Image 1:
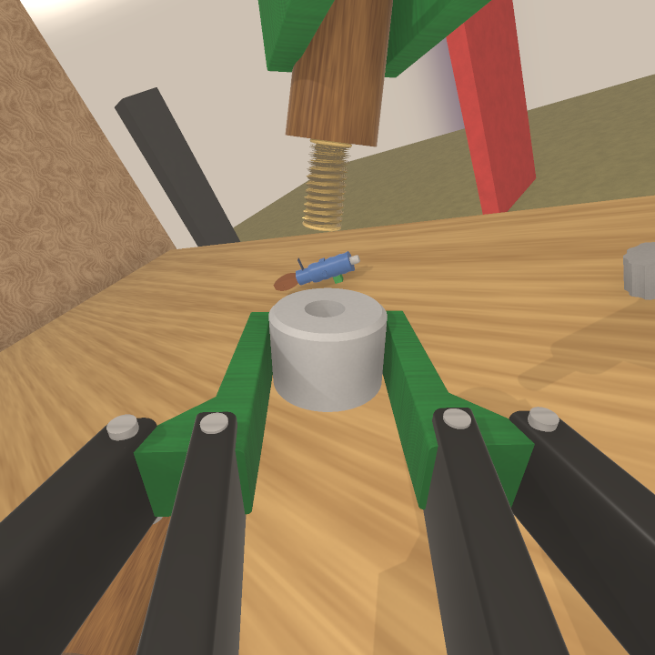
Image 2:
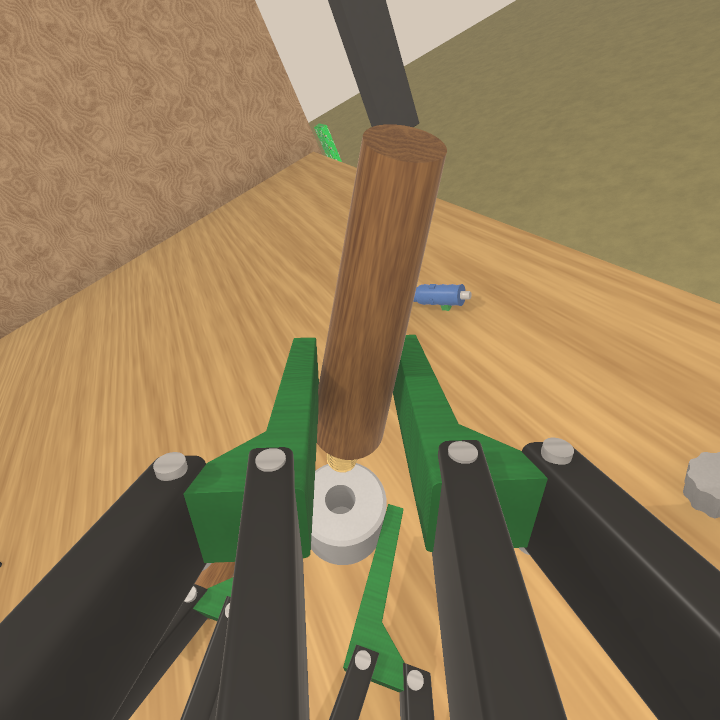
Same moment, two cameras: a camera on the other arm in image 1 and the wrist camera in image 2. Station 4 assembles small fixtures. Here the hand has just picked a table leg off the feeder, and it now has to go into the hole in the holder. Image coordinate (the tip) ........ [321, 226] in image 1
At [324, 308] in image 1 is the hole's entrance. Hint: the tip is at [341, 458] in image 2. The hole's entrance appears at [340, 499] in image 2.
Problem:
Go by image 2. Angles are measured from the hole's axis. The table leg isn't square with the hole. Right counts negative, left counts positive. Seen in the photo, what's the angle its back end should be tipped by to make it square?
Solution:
7°
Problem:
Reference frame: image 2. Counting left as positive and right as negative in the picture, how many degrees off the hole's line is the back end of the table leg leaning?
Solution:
-7°
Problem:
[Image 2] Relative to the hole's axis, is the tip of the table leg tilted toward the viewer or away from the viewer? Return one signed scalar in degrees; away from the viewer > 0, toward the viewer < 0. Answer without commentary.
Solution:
+1
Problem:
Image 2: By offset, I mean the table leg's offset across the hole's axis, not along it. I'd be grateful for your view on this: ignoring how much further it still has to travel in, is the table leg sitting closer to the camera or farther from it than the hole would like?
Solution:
farther
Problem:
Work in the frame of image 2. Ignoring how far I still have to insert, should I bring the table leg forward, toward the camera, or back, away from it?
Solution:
I should bring it forward.
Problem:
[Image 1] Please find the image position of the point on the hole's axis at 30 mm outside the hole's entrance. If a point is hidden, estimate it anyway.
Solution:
[325, 186]
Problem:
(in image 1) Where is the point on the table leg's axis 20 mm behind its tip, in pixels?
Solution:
[331, 137]
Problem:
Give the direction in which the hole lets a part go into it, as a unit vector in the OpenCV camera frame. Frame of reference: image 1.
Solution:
[0.00, 0.89, 0.46]
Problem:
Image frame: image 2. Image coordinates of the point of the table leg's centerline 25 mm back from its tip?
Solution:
[350, 416]
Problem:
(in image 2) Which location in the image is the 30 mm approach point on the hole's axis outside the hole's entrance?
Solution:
[337, 456]
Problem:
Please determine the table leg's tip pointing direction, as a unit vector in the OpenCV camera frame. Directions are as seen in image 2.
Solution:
[-0.13, 0.65, 0.75]
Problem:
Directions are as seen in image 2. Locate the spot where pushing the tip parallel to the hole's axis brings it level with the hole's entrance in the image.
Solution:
[342, 486]
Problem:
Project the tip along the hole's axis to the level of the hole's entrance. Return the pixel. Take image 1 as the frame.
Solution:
[321, 301]
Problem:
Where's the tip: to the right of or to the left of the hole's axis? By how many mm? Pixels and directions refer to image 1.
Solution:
0.8 mm left
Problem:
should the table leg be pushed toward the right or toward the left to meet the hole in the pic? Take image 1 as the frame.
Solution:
toward the right
